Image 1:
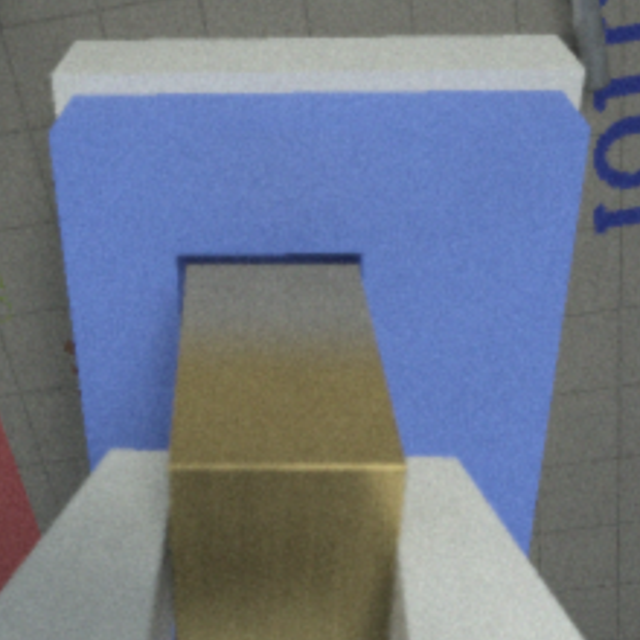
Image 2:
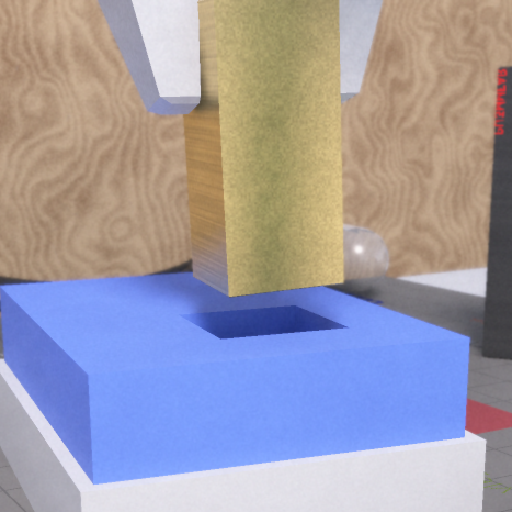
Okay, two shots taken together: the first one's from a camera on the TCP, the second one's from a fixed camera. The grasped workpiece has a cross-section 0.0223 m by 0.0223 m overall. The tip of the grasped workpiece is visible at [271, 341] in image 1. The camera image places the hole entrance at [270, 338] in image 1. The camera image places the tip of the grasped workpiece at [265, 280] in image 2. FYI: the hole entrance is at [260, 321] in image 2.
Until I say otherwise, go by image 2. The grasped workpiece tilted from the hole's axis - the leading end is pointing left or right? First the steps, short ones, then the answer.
Leading end at [265, 280]
30 mm back along its center line: [259, 117]
If it were straight, that would be at [265, 116]
The difference has a component of 6.2 px left
At about 5.5 px/mm, that's 6.2 / 5.5 = 1.1 mm
Its rear end leans asin(1.1 / 30) = 2° that way, so its leading end points right
So: right

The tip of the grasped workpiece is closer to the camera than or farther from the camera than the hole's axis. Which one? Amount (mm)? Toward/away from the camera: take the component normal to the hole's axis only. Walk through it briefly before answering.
Image 2: leading end at [265, 280], hole at [260, 321]
Image 1: leading end at [271, 341], hole at [270, 338]
Let g be the gap along the axis, d the offset away from image 2's camera, and s the offset to the right in image 2
s ≈ 1.0 mm
In image 2 it looks 7.6 mm out along the axis: 0.98 g + 0.19 d = 7.6
In image 1 it looks 0.4 mm out along the axis: 0.45 g + 0.85 d - 0.28 s = 0.4
Solving: g = 8.5 mm, d = -3.7 mm
So: closer, 3.7 mm
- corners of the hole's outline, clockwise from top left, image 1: [175, 254], [362, 253], [357, 415], [186, 416]
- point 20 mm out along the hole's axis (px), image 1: [266, 408]
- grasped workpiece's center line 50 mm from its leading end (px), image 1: [285, 562]
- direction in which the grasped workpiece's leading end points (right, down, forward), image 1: [-0.02, -0.55, 0.84]
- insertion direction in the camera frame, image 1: [0.03, -0.56, 0.82]
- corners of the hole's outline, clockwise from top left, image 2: [178, 314], [295, 305], [349, 327], [220, 339]
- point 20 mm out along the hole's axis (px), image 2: [260, 217]
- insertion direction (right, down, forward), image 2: [0.02, 0.96, 0.28]
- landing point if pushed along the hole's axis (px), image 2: [265, 324]
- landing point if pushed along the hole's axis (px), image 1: [272, 314]
